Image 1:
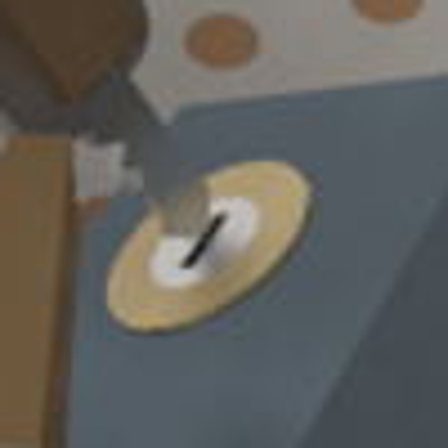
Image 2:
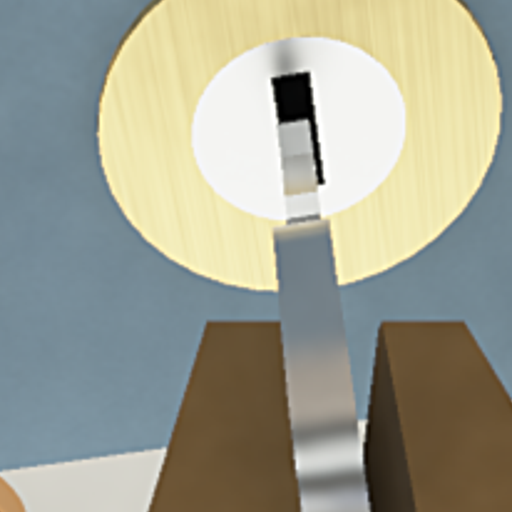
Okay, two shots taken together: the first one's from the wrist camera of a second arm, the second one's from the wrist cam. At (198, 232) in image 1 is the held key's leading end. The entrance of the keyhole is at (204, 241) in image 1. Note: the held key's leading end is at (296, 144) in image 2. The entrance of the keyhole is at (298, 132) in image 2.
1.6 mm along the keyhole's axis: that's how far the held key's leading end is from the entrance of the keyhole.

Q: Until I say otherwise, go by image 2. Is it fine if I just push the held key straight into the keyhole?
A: Yes. It's lined up and straight, so slide it straight in.
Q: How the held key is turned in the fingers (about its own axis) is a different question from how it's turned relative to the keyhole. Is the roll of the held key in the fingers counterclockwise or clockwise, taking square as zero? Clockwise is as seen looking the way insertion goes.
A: counterclockwise
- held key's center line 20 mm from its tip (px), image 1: (106, 106)
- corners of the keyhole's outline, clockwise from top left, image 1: (215, 214), (231, 213), (192, 270), (176, 269)
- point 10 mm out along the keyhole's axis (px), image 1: (159, 181)
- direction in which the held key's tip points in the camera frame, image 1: [0.52, 0.69, 0.50]
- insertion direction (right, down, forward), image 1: [0.52, 0.69, 0.50]
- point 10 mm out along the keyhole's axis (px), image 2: (309, 218)
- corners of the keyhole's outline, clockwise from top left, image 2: (270, 77), (310, 70), (325, 184), (287, 190)
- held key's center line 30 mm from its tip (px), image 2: (332, 446)
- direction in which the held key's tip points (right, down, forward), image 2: [0.00, -0.71, 0.71]
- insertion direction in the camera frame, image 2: [0.00, -0.71, 0.71]
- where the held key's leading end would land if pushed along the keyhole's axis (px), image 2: (294, 131)
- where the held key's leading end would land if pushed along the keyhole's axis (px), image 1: (205, 241)
